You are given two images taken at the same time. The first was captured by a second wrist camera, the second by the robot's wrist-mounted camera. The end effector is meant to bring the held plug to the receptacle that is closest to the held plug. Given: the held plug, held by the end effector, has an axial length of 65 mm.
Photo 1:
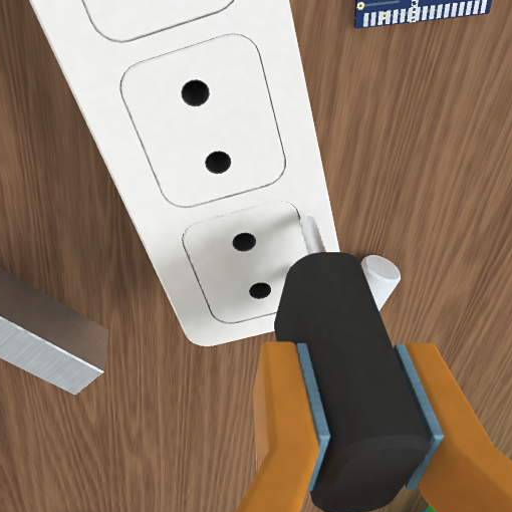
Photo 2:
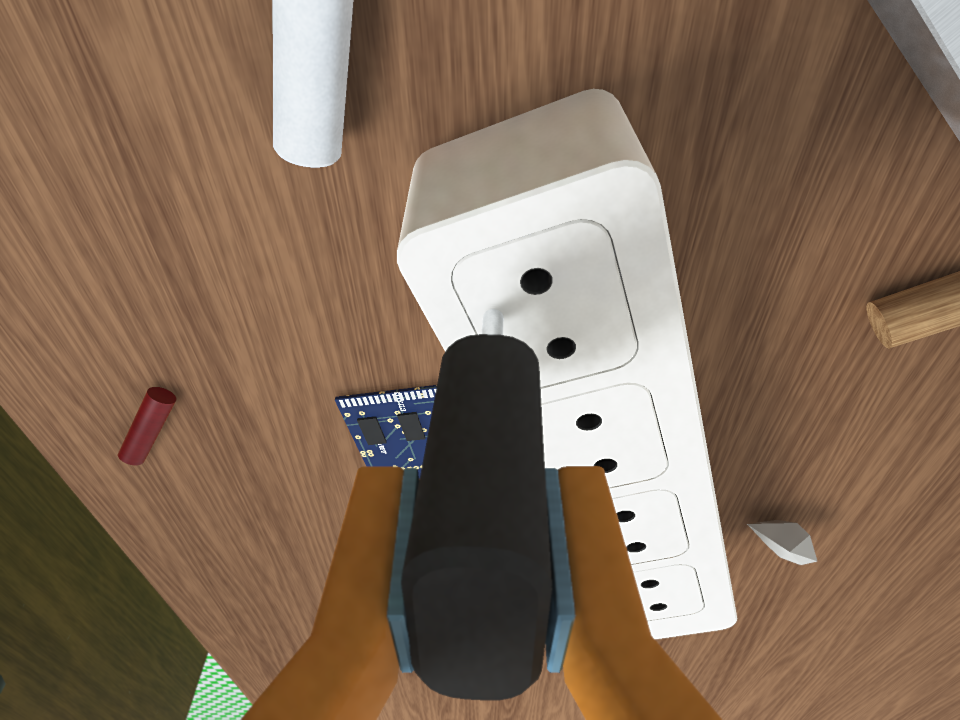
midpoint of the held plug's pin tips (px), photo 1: (300, 246)
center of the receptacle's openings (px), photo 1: (252, 267)
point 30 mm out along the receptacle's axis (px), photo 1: (267, 347)
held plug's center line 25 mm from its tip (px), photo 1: (321, 319)
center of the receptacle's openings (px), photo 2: (549, 316)
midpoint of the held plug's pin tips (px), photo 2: (492, 354)
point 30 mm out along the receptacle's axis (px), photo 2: (564, 424)
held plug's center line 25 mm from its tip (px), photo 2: (488, 431)
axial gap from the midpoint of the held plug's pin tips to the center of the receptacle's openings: 2 mm
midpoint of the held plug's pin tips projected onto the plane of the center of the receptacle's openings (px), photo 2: (492, 349)
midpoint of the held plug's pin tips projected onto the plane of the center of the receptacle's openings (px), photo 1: (298, 242)

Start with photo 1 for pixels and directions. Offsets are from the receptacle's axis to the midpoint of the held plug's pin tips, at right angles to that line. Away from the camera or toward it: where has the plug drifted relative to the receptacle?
Toward it

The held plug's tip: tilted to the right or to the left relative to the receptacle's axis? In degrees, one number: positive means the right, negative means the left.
-0.5

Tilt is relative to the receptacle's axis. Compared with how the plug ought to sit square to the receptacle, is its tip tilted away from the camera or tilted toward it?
Toward it

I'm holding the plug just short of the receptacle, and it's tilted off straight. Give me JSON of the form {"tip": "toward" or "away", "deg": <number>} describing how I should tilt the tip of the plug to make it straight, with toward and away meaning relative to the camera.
{"tip": "away", "deg": 8.1}

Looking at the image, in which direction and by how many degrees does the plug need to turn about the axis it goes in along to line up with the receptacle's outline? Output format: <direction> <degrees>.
counterclockwise 20.5

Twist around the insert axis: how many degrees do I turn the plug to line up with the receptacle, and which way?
20.5°, counterclockwise
